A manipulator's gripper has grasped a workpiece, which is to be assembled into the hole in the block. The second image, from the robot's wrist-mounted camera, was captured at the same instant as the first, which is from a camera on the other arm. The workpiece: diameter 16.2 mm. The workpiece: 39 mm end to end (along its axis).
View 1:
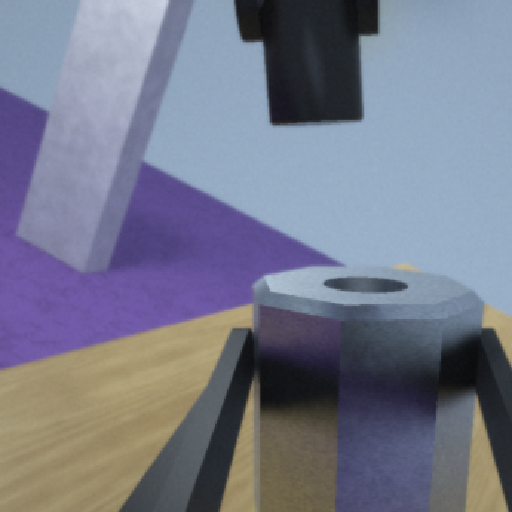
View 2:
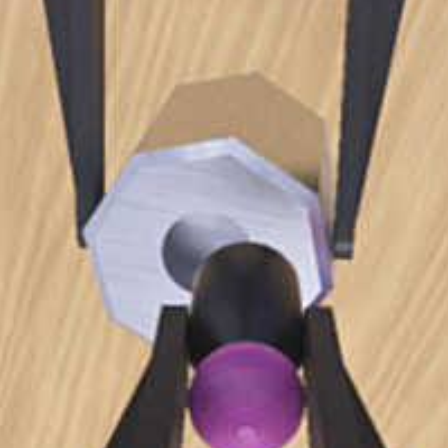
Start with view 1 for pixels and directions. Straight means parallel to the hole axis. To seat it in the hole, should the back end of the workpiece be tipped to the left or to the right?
right
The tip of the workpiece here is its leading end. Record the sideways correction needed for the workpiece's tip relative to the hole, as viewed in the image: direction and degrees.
Left, 5°
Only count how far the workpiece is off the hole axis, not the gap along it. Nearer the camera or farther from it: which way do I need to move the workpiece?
Farther from it.
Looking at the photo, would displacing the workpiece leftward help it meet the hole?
No
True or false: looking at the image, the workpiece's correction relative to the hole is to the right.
True
